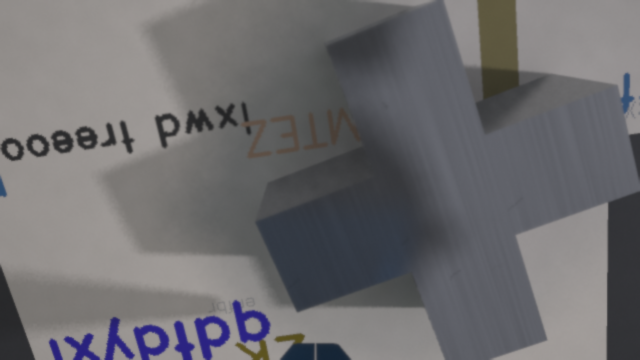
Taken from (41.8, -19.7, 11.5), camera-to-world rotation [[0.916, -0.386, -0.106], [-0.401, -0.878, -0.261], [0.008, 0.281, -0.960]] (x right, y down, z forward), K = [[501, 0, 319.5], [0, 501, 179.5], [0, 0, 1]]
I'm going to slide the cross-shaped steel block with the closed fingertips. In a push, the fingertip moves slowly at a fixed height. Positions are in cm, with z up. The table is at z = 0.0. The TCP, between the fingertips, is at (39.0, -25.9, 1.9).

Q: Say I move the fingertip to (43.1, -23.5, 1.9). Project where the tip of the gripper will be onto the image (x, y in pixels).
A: (451, 186)

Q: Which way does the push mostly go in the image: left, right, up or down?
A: up

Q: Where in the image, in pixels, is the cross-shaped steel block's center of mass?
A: (431, 186)

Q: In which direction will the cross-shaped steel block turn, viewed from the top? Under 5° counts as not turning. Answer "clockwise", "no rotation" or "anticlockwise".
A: no rotation
